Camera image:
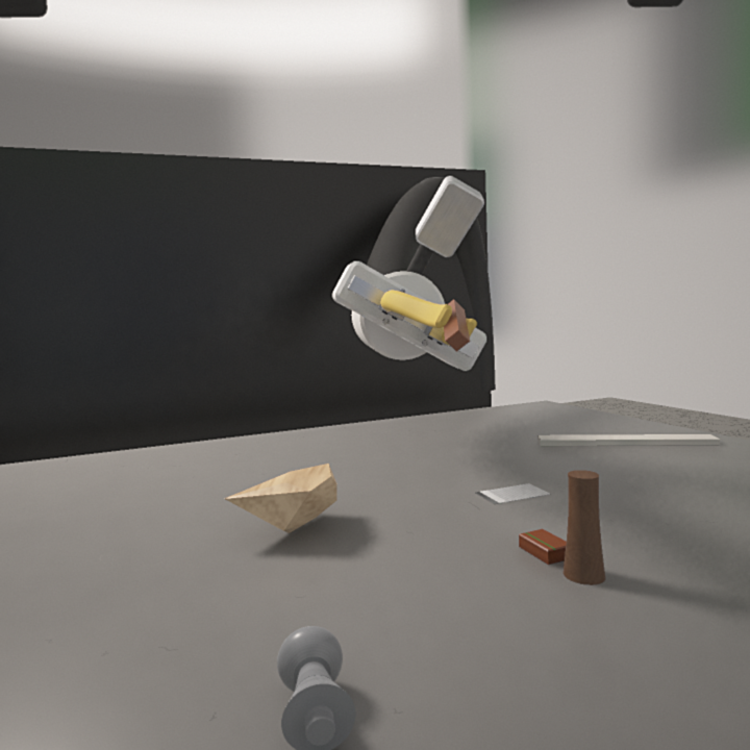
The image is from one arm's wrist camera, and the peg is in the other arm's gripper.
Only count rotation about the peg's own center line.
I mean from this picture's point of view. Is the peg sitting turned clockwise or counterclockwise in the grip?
clockwise
